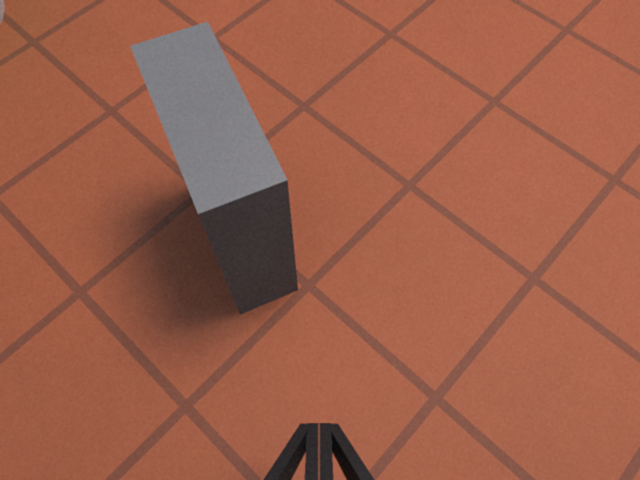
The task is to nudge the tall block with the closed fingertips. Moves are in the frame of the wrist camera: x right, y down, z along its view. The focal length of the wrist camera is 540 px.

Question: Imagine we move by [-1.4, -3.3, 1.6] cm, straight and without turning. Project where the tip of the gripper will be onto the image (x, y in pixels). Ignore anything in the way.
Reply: [263, 281]

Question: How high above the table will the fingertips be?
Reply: 4.9 cm

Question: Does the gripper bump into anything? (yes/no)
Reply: no

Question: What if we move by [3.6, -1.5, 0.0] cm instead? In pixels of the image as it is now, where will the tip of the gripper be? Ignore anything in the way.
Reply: [478, 364]

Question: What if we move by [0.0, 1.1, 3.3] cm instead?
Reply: [319, 430]

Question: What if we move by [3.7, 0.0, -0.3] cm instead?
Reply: [484, 436]
